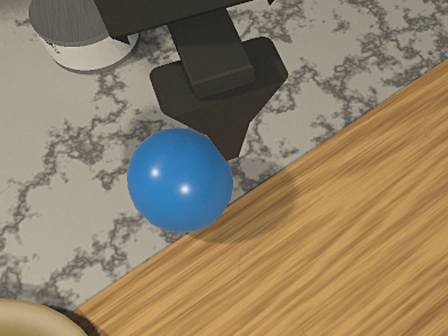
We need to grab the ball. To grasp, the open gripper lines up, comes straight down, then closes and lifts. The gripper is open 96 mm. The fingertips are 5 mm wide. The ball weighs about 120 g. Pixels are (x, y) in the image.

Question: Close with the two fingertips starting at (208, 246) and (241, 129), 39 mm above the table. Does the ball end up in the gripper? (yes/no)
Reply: no
